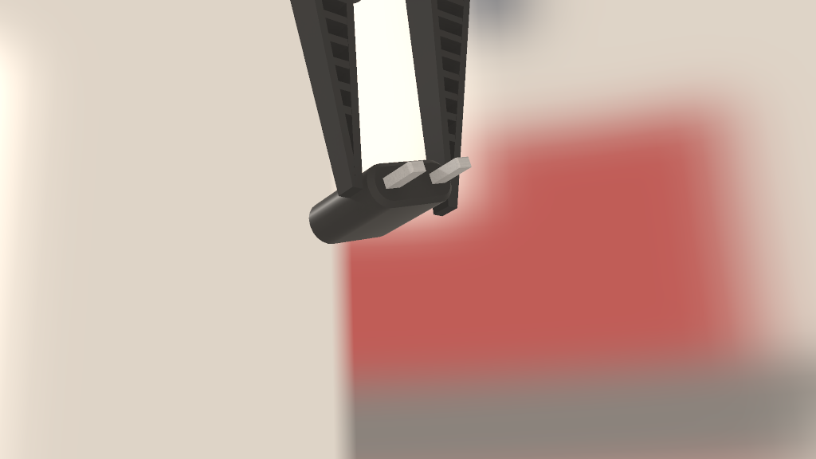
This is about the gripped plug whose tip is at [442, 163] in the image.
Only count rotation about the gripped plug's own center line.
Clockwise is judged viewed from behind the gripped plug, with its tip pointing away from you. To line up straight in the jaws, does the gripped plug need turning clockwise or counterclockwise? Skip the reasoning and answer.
counterclockwise
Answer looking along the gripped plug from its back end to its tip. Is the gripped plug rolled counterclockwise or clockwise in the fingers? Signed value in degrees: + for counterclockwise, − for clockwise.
-15
